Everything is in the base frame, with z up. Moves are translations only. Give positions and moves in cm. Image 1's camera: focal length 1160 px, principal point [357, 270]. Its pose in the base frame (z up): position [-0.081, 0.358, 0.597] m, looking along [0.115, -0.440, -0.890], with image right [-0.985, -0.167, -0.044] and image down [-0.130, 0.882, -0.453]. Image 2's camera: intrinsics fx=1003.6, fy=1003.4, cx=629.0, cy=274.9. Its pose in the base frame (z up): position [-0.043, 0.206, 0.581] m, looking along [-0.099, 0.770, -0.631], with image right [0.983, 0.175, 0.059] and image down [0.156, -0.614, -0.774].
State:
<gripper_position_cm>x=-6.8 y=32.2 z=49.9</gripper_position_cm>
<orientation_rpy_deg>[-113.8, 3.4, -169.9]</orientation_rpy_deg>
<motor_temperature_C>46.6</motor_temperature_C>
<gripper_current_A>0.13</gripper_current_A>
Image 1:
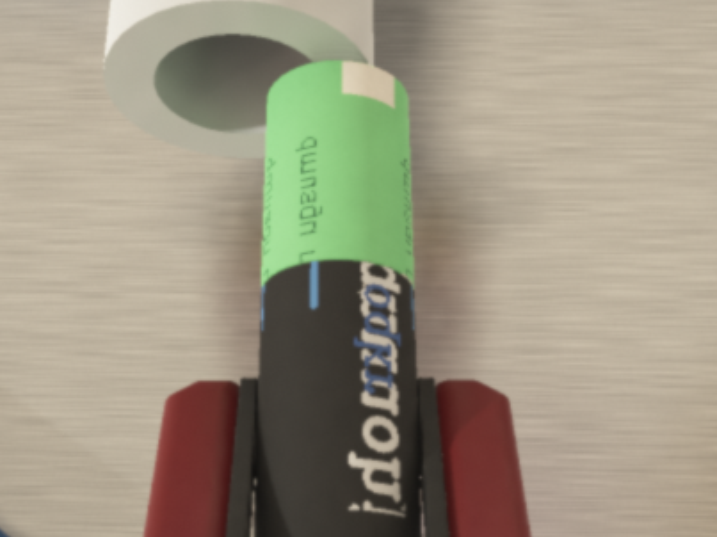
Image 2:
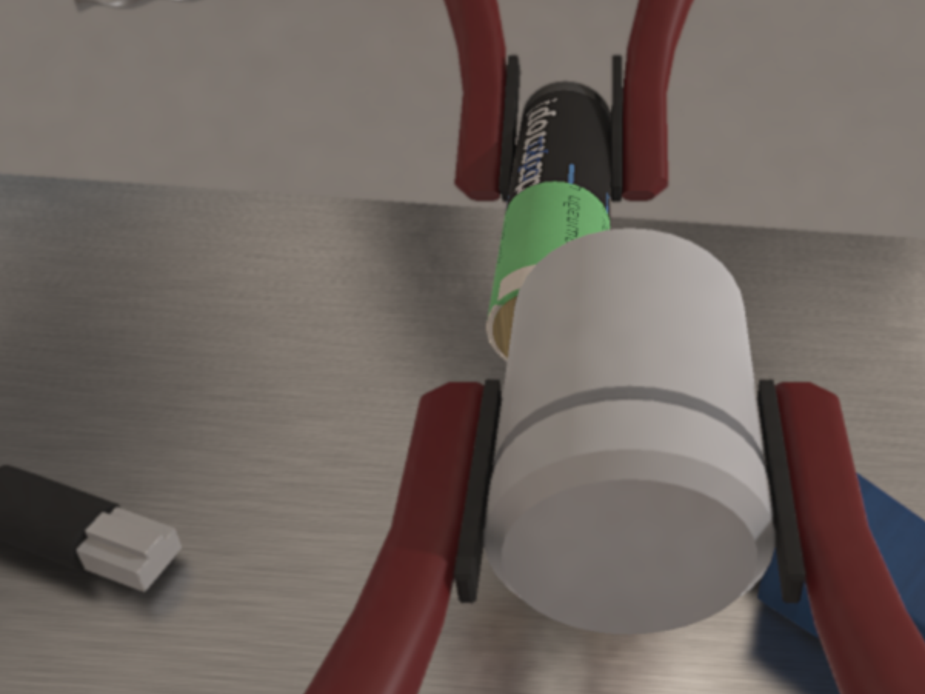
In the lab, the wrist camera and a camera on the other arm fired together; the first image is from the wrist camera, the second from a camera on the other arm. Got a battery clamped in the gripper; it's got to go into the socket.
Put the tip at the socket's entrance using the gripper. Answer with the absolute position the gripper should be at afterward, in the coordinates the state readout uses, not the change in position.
x=-5.8 y=32.4 z=50.2
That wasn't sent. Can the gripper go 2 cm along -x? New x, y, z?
x=-8.8 y=32.2 z=49.9
